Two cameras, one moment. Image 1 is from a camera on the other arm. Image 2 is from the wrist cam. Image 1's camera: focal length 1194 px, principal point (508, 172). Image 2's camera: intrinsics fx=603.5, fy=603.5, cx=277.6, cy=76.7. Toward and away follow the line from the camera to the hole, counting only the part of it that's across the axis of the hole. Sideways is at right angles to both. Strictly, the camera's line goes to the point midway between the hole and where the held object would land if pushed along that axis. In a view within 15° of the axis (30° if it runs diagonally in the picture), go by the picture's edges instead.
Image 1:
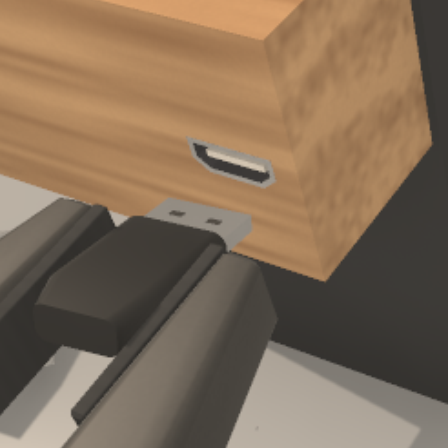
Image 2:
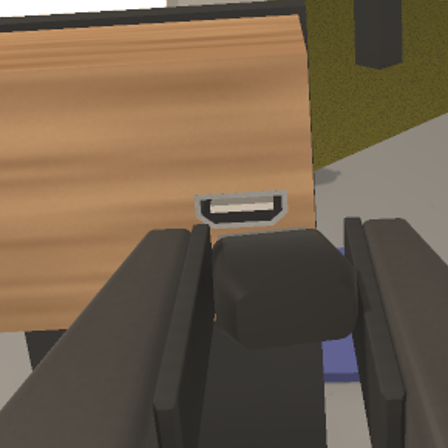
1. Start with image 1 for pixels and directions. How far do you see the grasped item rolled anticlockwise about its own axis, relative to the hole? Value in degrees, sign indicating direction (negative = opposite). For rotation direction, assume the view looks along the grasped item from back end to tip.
-1
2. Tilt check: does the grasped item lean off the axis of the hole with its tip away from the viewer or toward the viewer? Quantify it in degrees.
19° away
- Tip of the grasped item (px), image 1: (211, 218)
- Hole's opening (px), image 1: (232, 164)
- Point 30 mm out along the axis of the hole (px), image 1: (109, 295)
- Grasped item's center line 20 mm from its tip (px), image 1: (135, 281)
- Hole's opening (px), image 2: (241, 209)
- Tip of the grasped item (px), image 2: (263, 244)
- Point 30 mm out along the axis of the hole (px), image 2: (229, 322)
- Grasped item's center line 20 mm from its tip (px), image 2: (279, 280)
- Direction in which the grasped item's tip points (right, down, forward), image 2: [-0.13, 0.05, 0.99]
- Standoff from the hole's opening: 11.2 mm
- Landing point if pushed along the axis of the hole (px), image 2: (264, 210)
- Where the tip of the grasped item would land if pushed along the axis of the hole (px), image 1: (253, 172)
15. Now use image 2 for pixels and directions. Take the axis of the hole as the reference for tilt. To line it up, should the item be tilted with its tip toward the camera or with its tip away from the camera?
Tilt it 19° with its tip toward the camera.
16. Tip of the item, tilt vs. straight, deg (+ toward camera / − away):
-19°
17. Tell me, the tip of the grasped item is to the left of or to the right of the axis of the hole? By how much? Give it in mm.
4.0 mm right
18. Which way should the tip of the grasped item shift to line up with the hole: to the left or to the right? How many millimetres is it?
4.0 mm left
